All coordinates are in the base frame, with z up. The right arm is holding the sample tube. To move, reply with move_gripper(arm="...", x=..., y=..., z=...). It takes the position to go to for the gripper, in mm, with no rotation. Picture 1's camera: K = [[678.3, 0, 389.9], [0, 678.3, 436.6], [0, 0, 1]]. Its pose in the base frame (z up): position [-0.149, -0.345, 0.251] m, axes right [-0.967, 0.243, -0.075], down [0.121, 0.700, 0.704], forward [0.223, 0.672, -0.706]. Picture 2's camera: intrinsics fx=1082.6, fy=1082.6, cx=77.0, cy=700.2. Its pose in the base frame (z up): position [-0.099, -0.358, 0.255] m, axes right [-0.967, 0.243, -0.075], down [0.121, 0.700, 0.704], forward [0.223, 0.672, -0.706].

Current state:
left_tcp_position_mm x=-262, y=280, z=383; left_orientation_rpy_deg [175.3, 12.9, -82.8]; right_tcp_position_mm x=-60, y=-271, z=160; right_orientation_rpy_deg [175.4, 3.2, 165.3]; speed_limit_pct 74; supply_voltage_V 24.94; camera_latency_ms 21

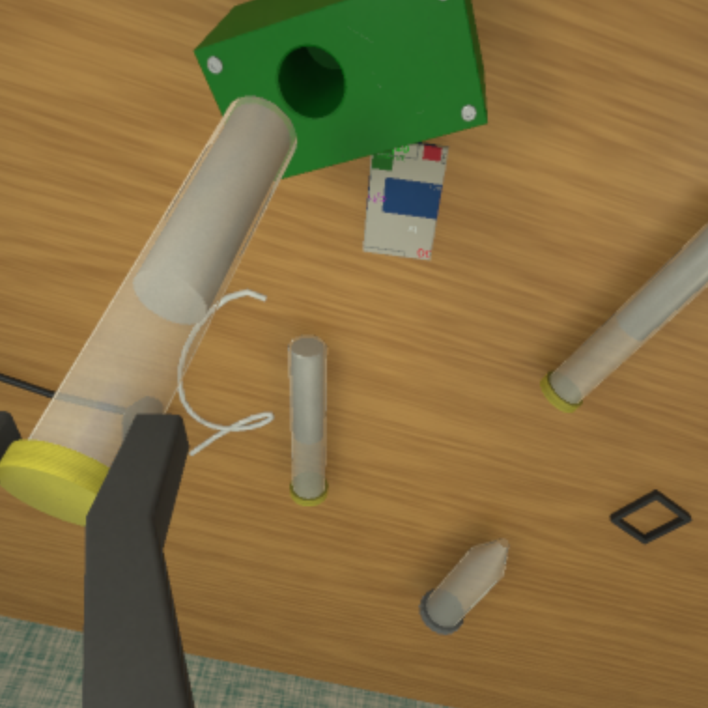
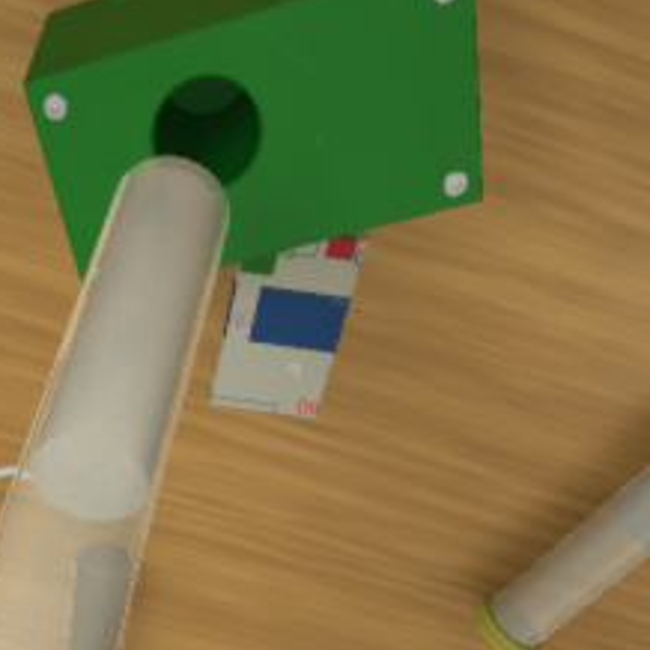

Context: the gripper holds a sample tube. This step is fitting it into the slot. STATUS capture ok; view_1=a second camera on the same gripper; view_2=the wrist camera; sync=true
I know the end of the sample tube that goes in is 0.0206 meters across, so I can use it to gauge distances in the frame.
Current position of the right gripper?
x=-60, y=-271, z=160
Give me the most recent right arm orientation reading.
[175.4, 3.2, 165.3]
